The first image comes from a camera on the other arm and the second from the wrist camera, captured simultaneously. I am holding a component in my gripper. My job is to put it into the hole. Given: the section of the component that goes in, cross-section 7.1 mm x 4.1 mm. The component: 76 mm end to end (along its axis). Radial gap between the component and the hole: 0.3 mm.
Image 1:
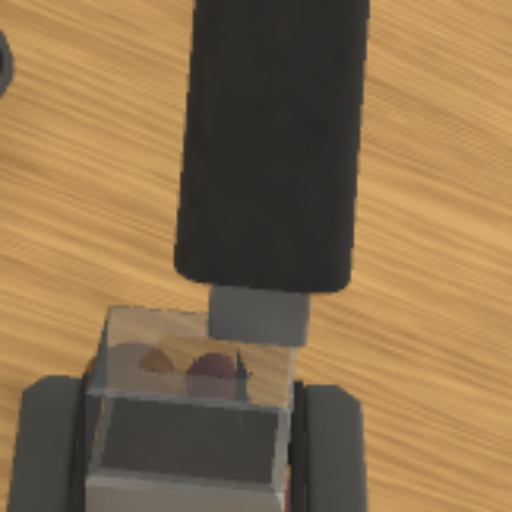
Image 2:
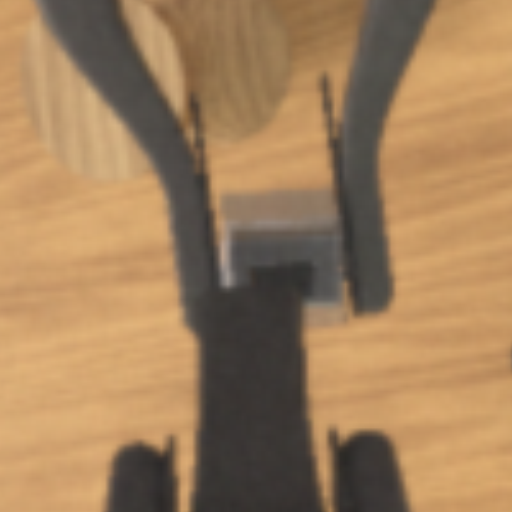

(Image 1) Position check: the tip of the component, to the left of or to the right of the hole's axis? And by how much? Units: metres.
right, 0.004 m
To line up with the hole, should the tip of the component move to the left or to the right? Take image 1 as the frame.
left
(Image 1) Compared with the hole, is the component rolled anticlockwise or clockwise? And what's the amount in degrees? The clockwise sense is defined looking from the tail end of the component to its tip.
0°
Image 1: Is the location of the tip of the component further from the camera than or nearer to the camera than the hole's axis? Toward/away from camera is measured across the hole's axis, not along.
further
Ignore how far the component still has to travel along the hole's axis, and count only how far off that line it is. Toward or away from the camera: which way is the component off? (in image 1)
Away from the camera
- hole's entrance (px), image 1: [195, 353]
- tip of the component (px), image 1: [258, 328]
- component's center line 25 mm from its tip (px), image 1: [282, 5]
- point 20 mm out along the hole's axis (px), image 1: [208, 100]
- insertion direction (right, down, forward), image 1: [-0.05, 0.83, 0.56]
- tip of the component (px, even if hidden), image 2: [249, 308]
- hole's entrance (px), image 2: [284, 284]
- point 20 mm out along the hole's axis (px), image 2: [291, 339]
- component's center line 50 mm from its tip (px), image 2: [255, 478]
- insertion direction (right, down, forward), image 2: [-0.02, -0.19, 0.98]
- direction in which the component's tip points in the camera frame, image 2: [-0.01, -0.19, 0.98]
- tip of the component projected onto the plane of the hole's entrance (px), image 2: [249, 305]
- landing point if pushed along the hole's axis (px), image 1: [257, 340]
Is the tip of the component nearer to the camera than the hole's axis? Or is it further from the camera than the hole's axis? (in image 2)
further
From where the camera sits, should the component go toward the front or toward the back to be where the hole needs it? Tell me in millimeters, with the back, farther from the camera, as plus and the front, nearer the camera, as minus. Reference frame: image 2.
-2 mm
